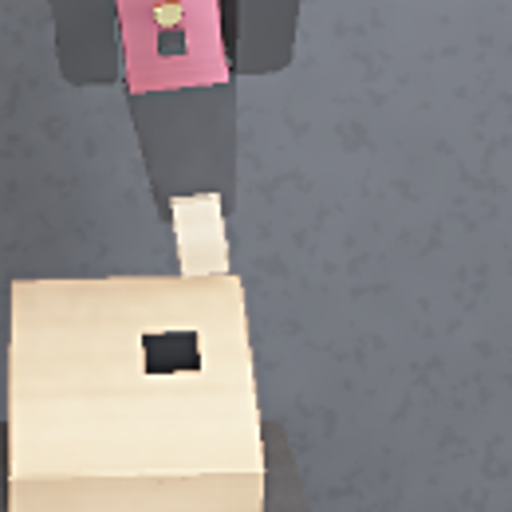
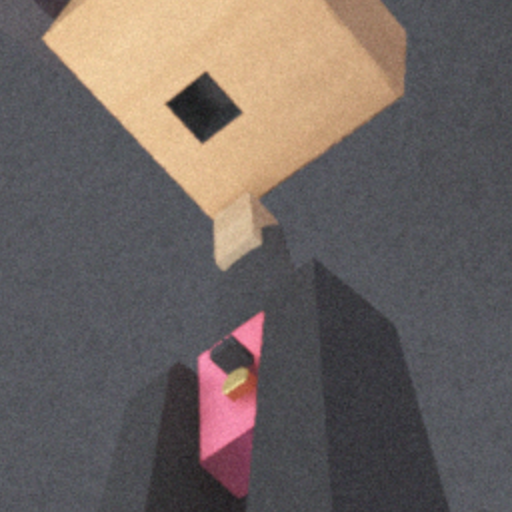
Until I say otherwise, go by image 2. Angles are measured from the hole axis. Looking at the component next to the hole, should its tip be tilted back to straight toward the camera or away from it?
Its tip should be tilted back toward the camera.
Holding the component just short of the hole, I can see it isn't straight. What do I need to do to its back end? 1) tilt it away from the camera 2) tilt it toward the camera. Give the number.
1
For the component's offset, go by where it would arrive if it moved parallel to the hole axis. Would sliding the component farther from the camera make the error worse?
Yes
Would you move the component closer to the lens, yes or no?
Yes
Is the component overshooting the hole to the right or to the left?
right
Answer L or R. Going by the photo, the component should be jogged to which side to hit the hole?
L
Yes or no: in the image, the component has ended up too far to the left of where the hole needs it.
No
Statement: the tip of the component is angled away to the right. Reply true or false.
false
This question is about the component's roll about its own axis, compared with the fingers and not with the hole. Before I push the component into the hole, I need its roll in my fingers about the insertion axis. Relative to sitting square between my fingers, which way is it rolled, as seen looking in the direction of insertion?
Clockwise
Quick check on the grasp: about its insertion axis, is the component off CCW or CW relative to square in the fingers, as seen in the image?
CW
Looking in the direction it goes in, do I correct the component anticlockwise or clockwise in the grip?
anticlockwise
